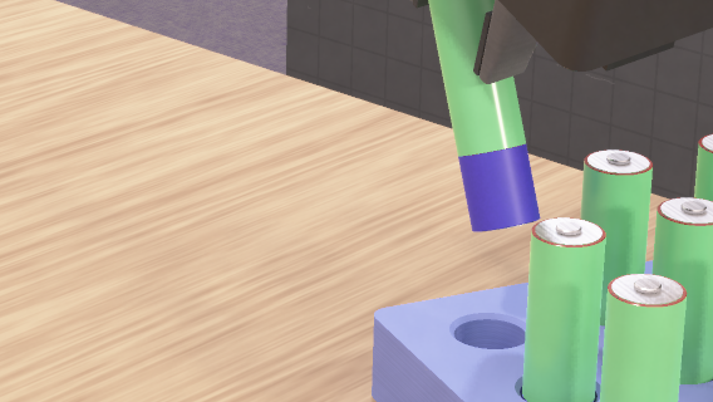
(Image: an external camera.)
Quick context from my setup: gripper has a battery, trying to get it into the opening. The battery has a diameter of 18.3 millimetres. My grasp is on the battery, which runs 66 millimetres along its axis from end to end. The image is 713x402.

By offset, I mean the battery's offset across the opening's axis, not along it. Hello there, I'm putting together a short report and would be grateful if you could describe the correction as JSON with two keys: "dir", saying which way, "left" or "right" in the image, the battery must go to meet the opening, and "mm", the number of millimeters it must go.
{"dir": "left", "mm": 2.7}
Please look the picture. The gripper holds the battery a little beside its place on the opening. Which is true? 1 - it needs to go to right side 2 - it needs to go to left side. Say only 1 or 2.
2
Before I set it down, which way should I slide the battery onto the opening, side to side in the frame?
Left
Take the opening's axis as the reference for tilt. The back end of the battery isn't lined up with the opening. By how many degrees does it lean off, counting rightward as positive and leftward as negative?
-14°
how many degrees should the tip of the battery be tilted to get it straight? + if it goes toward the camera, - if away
-18°
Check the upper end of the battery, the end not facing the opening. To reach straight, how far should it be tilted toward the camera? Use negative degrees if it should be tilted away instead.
18°
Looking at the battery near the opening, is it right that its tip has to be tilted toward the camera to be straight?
No
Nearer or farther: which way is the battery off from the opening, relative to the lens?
Farther
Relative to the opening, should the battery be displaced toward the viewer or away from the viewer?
Toward the viewer
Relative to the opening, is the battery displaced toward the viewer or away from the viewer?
Away from the viewer
